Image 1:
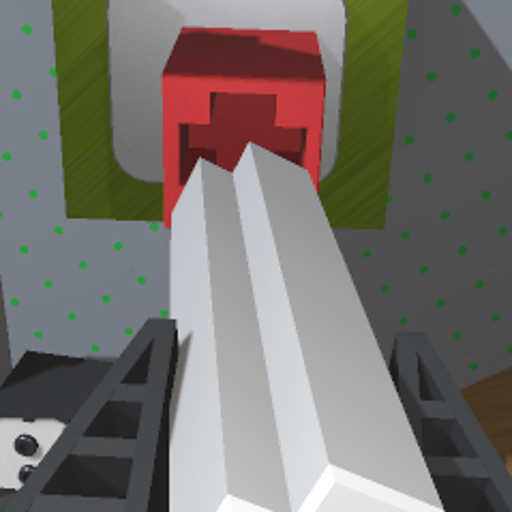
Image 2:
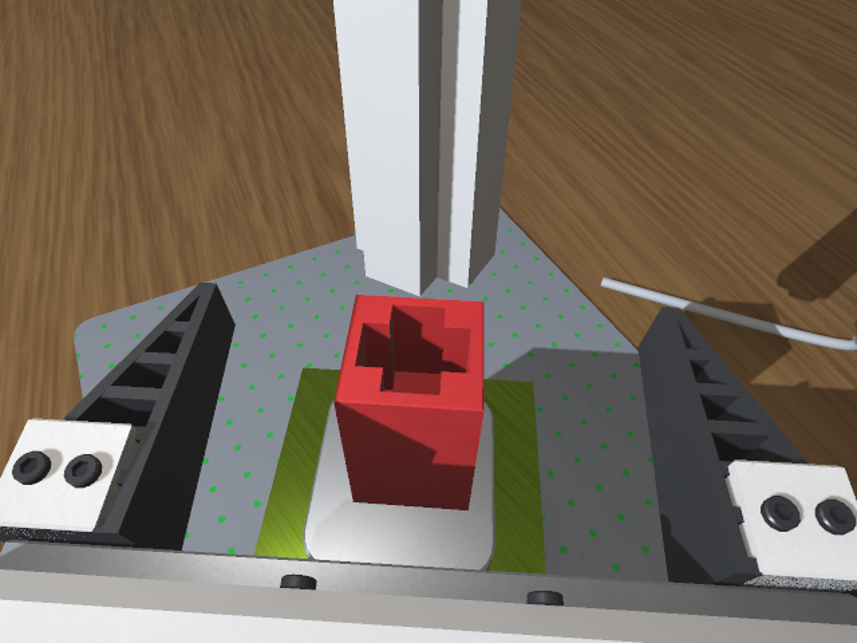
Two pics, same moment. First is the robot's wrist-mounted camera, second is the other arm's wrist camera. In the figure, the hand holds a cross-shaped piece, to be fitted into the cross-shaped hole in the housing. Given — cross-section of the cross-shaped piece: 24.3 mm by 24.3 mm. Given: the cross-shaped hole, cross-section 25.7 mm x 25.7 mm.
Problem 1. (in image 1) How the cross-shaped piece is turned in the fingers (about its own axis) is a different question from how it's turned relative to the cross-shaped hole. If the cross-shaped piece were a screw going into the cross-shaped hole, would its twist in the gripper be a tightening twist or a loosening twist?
It would be a tightening twist of 26 degrees.

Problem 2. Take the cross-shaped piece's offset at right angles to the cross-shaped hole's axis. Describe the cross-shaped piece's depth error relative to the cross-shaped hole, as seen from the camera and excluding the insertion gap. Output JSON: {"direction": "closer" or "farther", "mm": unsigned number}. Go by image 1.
{"direction": "farther", "mm": 2}

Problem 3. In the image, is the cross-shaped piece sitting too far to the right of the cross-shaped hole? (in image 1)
Yes

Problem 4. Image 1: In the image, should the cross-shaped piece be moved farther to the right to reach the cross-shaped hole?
No

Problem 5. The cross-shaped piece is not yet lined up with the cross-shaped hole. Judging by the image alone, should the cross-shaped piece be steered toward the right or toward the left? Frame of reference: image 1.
Toward the left

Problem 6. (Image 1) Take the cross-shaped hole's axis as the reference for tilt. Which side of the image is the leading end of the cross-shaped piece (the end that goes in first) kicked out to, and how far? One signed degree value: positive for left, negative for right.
5°

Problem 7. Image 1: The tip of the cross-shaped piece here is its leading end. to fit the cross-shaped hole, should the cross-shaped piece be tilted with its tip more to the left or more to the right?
right

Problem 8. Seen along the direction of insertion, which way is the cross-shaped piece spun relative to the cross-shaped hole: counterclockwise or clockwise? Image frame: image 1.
It's spun clockwise.

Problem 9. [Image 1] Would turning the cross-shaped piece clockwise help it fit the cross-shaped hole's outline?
No.

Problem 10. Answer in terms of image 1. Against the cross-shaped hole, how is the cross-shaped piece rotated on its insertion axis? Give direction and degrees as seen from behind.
Clockwise 26°
